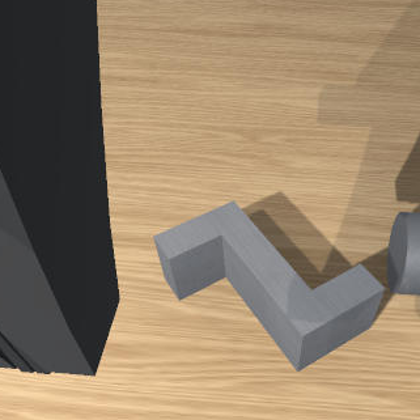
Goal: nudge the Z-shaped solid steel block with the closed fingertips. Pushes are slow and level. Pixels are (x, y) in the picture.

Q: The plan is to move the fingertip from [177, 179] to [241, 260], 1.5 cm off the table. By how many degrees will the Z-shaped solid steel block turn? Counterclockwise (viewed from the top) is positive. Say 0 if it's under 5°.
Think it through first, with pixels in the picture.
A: In the picture, it goes mostly down.
The center of mass is at [264, 283].
The push's line passes through the center of mass.
Pushing down, through the center of mass, slides it with almost no turn.
Answer: 0
